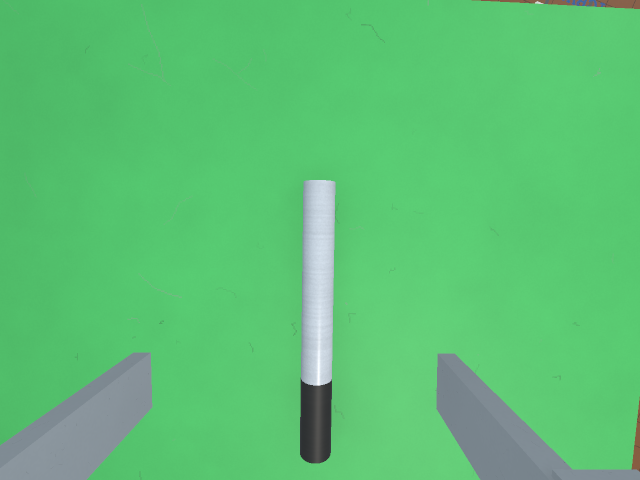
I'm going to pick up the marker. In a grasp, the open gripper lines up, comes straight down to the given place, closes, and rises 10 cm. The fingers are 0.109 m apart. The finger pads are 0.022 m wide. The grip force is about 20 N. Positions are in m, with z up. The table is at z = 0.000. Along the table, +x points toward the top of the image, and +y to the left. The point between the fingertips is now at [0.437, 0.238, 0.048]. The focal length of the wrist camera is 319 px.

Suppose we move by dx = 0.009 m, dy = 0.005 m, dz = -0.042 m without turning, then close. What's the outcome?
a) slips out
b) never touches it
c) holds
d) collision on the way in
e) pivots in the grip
c

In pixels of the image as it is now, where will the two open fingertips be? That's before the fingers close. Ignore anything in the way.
[185, 321] and [396, 322]

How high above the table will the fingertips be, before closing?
0.007 m
